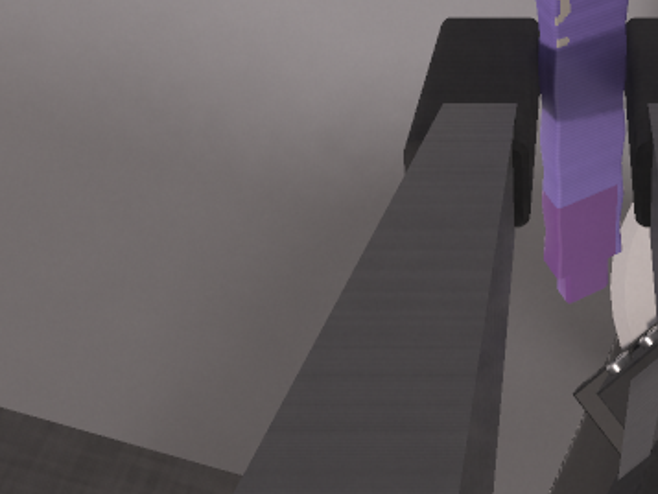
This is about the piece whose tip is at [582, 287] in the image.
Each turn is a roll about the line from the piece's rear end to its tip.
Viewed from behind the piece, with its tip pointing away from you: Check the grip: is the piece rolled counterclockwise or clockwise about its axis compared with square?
Counterclockwise

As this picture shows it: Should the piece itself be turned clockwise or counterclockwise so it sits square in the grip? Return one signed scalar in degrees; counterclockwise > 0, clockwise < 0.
-30
